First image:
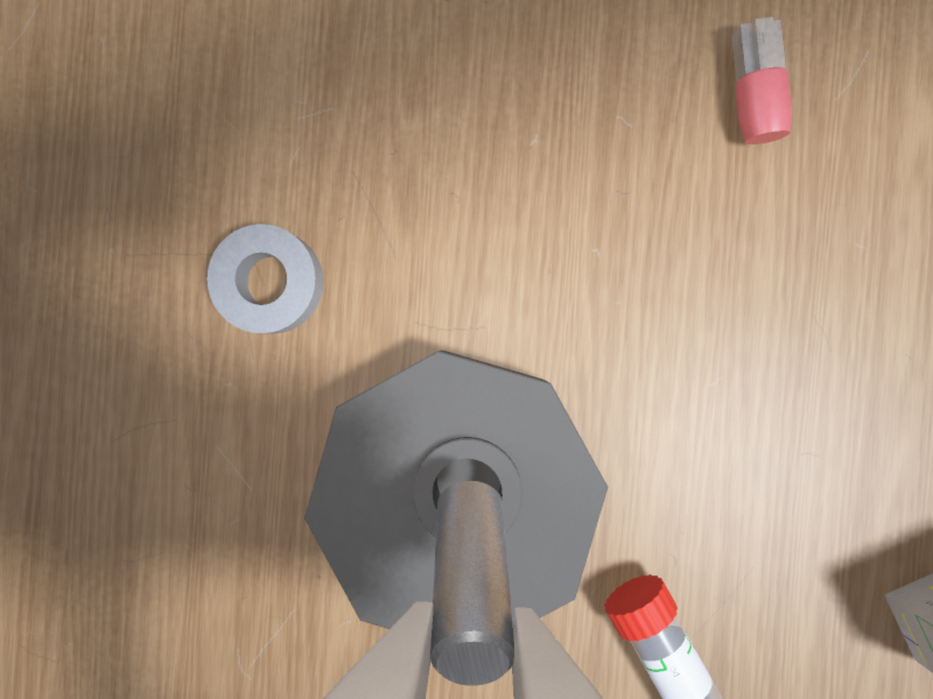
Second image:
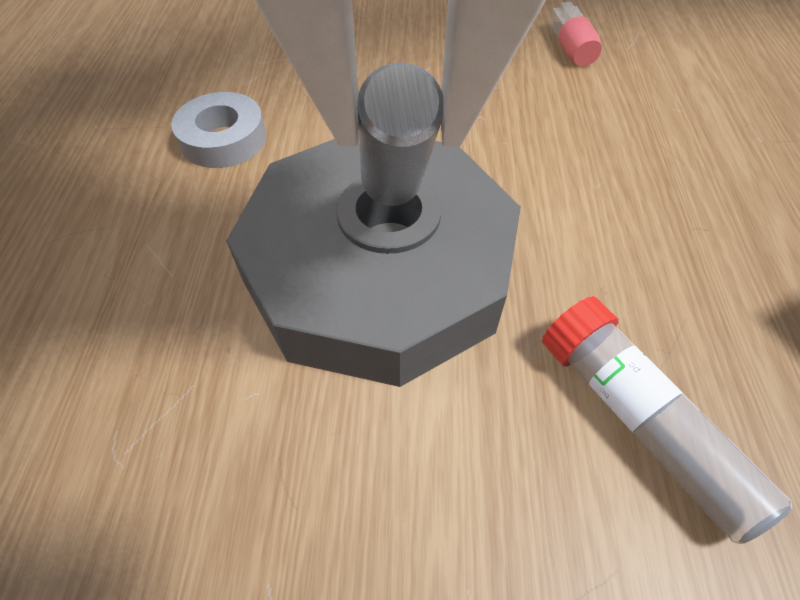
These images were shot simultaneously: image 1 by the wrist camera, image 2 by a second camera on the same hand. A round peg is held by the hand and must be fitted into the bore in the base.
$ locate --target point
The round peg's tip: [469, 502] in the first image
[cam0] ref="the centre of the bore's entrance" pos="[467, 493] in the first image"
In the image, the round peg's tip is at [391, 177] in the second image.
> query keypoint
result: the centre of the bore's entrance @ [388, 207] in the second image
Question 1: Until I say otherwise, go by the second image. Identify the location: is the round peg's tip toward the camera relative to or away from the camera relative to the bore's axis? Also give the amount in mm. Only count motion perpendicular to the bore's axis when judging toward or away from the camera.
Away, 1 mm

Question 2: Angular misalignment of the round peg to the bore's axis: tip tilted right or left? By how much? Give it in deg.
Left, 3°

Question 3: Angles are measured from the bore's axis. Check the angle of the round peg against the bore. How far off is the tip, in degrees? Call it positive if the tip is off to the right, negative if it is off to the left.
-3°

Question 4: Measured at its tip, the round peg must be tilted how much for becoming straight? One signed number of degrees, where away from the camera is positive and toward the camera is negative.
-29°

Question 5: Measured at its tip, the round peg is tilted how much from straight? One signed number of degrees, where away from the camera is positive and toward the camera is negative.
+29°

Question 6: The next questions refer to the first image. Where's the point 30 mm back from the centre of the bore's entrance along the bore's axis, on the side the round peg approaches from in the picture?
[463, 525]

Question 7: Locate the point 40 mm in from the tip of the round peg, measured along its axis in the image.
[472, 642]

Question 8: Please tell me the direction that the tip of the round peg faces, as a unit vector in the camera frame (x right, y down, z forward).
[-0.01, -0.50, 0.87]

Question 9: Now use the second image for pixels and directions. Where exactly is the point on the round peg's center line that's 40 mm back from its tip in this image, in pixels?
[400, 112]

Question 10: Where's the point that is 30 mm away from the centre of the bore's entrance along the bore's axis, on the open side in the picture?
[386, 119]

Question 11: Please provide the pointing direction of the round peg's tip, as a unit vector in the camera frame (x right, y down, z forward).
[-0.06, 0.09, 0.99]

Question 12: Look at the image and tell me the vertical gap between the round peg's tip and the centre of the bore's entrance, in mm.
11 mm

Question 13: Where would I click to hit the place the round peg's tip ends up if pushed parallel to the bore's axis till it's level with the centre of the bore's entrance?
[392, 205]

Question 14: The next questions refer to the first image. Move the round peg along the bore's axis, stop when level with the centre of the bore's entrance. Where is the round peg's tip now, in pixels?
[470, 491]

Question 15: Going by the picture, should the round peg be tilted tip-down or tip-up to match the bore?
tip-down

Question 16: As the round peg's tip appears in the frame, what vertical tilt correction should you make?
Tip tilted down
